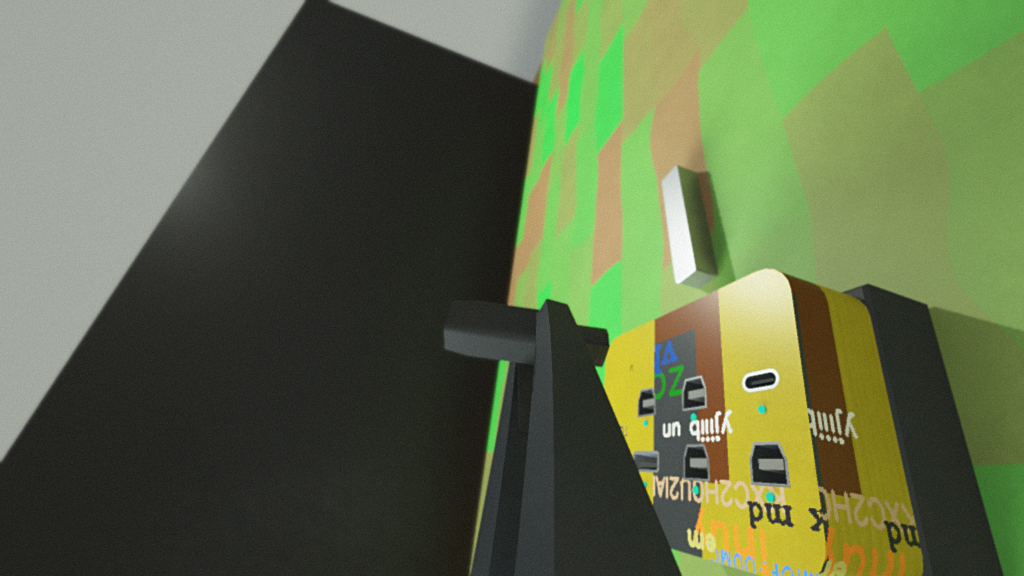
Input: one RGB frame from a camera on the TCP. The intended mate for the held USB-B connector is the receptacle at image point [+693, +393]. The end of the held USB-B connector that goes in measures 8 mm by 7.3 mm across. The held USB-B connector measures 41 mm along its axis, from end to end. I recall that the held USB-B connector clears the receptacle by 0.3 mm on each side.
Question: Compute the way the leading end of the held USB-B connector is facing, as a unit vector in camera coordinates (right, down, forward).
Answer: [0.99, 0.13, -0.04]
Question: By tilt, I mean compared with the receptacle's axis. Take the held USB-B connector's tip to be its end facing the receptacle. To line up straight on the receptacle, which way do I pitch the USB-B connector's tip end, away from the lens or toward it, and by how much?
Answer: Away from the lens, 16°
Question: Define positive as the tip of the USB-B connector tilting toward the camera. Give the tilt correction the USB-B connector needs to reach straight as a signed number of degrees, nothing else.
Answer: -16
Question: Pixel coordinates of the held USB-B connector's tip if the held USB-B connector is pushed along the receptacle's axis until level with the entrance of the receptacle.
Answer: (715, 374)
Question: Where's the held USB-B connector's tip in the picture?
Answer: (605, 346)
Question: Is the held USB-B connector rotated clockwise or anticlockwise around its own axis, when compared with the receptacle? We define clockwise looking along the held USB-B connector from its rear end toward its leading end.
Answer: Anticlockwise
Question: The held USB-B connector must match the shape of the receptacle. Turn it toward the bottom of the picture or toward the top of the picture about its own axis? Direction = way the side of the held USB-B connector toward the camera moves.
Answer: Down
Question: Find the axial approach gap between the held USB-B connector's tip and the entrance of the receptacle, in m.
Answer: 0.0338 m
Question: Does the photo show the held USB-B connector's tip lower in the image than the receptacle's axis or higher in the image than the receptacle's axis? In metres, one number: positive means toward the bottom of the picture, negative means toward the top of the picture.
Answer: -0.0065
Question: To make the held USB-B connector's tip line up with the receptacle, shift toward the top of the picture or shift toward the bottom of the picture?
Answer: Down
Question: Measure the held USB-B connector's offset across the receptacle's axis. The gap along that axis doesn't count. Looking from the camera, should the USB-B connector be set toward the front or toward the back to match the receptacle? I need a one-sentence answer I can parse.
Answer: It should be set toward the back.
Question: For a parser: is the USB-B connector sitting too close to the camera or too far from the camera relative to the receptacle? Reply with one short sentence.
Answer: It is too close to the camera.
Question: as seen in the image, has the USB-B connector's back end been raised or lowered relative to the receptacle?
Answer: it's been lowered.
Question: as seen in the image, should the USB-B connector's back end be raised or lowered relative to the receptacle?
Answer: it should be raised.
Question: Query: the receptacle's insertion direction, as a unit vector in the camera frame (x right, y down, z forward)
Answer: [0.94, 0.26, 0.23]
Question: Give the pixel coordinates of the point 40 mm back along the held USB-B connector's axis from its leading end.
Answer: (451, 325)
